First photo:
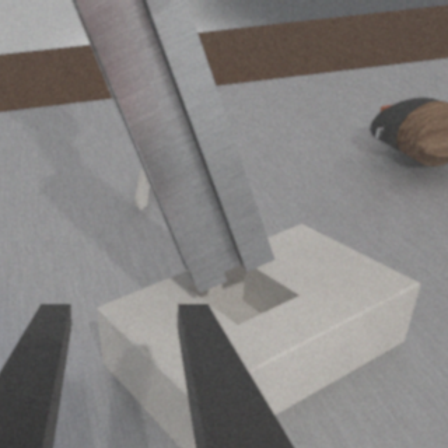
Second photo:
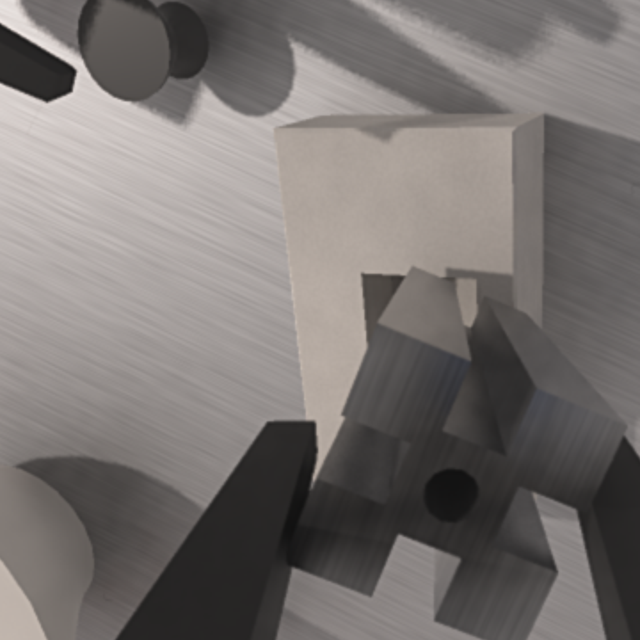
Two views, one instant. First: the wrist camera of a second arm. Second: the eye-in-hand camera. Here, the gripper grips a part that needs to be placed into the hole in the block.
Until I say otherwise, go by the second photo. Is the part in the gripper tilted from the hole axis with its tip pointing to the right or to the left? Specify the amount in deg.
18.0° left

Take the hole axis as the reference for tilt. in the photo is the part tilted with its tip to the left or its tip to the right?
left

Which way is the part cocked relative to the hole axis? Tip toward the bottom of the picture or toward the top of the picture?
down

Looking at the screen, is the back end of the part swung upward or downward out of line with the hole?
upward

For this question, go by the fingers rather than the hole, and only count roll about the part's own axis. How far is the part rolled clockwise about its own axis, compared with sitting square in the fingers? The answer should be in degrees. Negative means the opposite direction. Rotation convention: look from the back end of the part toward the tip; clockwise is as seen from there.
22.4

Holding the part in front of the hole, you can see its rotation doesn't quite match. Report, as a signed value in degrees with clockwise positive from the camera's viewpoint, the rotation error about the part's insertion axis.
+22.9 degrees

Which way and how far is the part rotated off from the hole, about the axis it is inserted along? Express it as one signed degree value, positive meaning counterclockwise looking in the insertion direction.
-22.9°
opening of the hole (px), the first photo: [241, 291]
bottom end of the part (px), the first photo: [226, 263]
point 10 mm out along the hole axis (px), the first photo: [243, 269]
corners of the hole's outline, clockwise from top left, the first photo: [186, 286], [245, 261], [300, 295], [237, 325]
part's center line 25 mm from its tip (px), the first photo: [204, 205]
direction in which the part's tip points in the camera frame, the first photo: [0.40, 0.82, 0.40]
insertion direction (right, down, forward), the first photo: [0.07, 0.80, 0.59]
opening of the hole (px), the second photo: [420, 334]
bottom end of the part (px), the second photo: [446, 346]
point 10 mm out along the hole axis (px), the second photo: [407, 347]
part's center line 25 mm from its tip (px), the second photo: [446, 362]
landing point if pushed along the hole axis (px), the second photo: [455, 335]
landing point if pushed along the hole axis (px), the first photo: [225, 280]
